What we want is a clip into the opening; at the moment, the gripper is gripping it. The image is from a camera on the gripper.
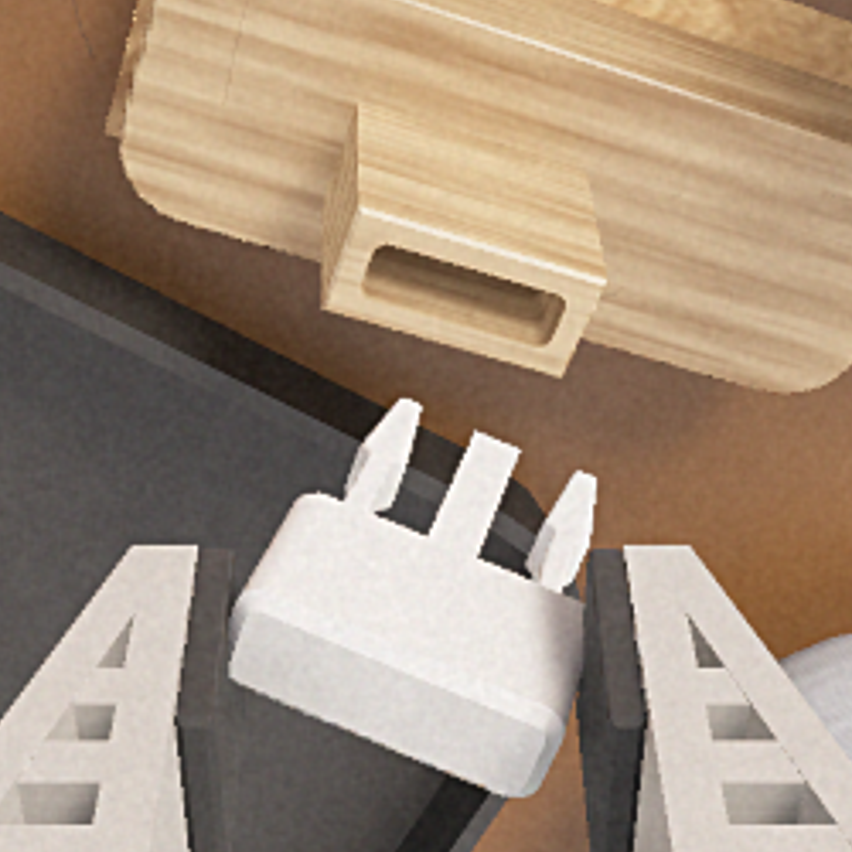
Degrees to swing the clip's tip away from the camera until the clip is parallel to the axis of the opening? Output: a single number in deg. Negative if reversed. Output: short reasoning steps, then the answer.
Tip at (488, 463)
30 mm back along its center line: (397, 676)
If it were straight, that would be at (514, 739)
The difference has a component of 58.6 px closer to the camera
At about 11.22 px/mm, that's 58.6 / 11.22 = 5.2 mm
Its back end leans asin(5.2 / 30) = 10° that way, so its tip points farther from the camera
Answer: -10

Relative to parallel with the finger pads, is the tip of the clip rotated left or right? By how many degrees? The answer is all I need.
right, 13 deg

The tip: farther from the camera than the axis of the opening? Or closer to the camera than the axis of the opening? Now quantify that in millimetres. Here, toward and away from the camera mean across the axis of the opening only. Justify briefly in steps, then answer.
Tip at (488, 463), opening at (463, 297)
Gap along the axis ≈ 39.0 mm
Pushed straight in, it lands at (465, 210)
Its miss has a component of 86.4 px closer to the camera
Scale that way ≈ 9.42 px/mm
Offset = 86.4 / 9.42 = 9.2 mm
Answer: closer, 9.2 mm

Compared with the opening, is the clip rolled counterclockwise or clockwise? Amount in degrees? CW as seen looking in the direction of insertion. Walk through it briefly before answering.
Across its tip, its midline runs from (390, 422) to (586, 504)
Matched to the opening, that would run from (391, 420) to (585, 506)
So it's rolled about 2° counterclockwise
Answer: counterclockwise, 2 deg

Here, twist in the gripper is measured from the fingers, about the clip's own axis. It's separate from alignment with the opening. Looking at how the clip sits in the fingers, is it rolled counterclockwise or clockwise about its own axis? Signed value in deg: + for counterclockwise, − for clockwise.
-19

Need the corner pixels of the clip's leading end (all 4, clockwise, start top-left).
(400, 396), (597, 479), (575, 528), (381, 447)

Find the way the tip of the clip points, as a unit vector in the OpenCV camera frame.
[0.23, -0.54, 0.81]
